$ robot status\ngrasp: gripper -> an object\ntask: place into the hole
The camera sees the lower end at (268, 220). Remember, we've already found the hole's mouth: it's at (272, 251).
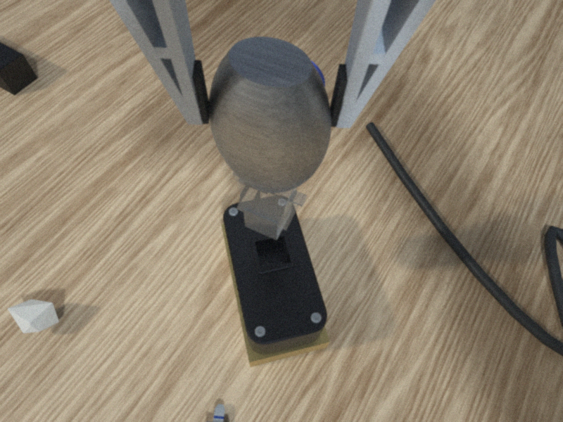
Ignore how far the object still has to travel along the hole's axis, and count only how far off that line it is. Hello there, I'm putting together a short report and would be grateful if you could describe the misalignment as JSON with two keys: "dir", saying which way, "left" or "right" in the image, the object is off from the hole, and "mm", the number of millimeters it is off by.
{"dir": "left", "mm": 2}
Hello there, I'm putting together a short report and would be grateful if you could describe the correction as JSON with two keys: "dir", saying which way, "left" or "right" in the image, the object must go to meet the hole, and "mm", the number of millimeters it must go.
{"dir": "right", "mm": 2}
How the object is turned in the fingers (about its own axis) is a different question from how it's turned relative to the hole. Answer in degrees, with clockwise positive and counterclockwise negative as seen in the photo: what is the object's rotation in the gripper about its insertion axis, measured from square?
+25°
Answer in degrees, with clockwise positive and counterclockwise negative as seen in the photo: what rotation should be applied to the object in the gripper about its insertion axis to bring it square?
-25°
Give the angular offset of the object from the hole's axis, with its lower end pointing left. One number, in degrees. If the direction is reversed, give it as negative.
0
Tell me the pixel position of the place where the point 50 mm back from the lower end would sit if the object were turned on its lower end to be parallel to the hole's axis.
(268, 134)
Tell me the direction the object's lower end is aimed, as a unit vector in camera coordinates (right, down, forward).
[-0.03, 0.48, 0.88]
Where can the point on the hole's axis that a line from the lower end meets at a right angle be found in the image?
(273, 222)
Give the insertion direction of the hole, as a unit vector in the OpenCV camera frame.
[-0.03, 0.49, 0.87]
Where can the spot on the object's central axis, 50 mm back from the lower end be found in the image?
(269, 137)
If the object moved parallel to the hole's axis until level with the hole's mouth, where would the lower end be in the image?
(268, 250)
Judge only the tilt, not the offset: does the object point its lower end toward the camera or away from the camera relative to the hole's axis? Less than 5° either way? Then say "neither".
neither
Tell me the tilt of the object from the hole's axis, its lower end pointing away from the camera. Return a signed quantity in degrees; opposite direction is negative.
1
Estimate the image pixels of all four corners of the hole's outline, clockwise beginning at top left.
(254, 241), (283, 235), (291, 262), (261, 268)
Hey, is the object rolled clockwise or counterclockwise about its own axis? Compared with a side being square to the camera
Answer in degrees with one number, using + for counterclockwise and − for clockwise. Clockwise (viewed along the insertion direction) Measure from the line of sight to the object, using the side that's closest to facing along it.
-25
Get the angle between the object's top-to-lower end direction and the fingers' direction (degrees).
3°
